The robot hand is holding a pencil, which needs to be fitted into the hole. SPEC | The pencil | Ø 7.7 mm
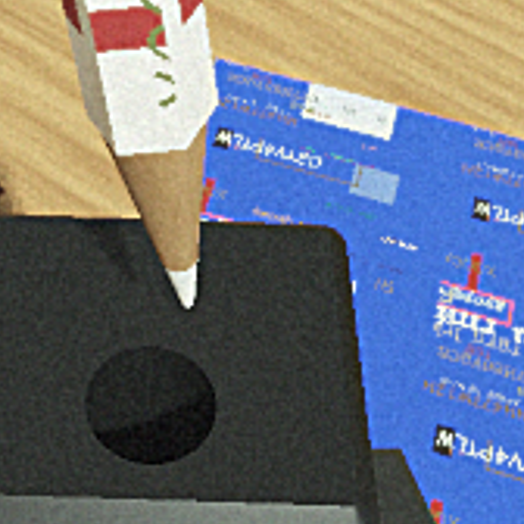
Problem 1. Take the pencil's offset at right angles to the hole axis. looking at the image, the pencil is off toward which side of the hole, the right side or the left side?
the right side
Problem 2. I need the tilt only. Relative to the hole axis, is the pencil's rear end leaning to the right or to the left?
left
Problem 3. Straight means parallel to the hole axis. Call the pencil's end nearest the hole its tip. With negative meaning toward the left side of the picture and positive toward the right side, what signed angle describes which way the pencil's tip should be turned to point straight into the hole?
-10°
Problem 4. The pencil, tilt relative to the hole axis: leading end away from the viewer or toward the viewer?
toward
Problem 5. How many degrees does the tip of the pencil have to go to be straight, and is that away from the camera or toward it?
2°, away from the camera
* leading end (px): (187, 301)
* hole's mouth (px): (150, 403)
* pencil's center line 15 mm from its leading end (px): (156, 135)
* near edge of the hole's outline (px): (145, 464)
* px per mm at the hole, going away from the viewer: 13.1
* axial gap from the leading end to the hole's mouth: 12 mm
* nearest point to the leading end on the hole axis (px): (157, 298)
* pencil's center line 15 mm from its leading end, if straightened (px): (200, 141)
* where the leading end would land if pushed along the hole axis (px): (179, 407)
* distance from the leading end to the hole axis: 2 mm
